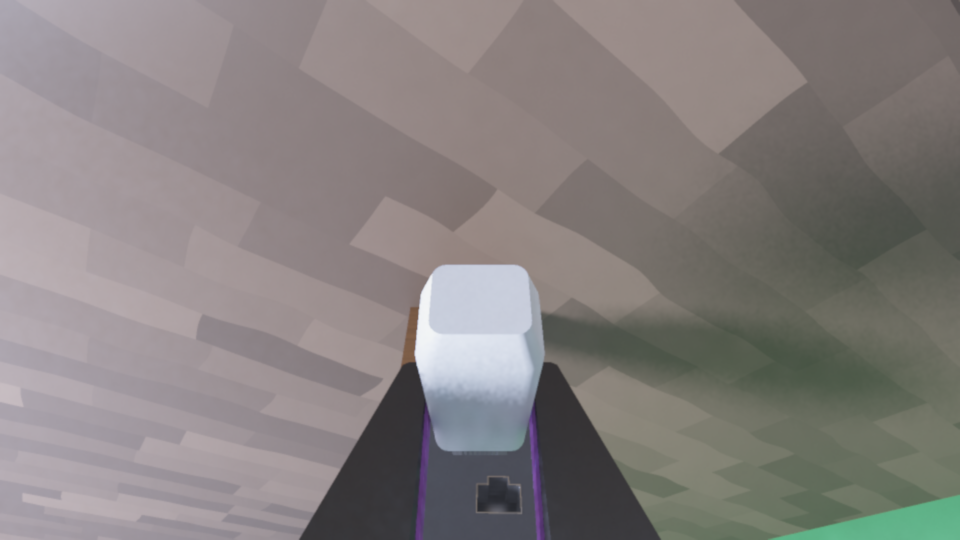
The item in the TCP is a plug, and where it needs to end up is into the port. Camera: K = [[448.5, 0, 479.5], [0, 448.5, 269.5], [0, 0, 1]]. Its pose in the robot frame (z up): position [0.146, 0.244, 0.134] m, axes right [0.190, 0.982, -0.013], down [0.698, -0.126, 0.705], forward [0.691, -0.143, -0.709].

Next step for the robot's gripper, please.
Swing the plug's tail end 7° to the far side, pivoting on its tip. Shift the plug 6 mm right and 2 mm to the far side. Then guide it straight in.
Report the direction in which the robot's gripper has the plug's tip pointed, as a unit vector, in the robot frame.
[0.97, -0.19, -0.12]
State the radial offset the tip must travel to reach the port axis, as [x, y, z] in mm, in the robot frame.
[1.1, 5.6, -1.7]
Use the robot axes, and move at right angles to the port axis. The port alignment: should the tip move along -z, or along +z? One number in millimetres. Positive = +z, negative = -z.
-2
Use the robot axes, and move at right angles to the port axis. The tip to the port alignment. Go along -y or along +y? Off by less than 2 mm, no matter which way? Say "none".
+y
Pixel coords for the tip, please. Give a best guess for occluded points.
[479, 439]
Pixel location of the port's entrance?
[498, 498]
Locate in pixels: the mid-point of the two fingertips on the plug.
[479, 366]
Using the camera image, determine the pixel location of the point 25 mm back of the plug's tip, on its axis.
[479, 394]
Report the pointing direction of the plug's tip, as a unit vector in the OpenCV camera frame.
[0.00, 0.62, 0.79]
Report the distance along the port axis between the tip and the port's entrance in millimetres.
42 mm
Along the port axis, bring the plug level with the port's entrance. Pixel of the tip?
[478, 504]
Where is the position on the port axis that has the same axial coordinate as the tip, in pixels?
[506, 432]
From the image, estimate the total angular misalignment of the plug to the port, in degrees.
7
